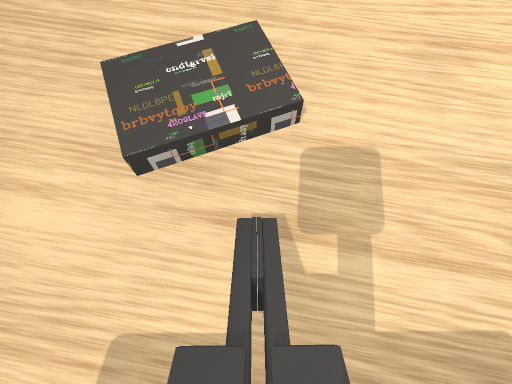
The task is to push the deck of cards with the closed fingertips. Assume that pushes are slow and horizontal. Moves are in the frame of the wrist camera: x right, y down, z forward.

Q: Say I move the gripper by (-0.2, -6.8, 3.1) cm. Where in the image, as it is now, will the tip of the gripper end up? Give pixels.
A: (253, 94)

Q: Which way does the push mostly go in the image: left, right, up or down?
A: up

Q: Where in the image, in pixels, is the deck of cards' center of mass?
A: (201, 92)

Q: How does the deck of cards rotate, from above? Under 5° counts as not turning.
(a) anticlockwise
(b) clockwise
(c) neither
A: a
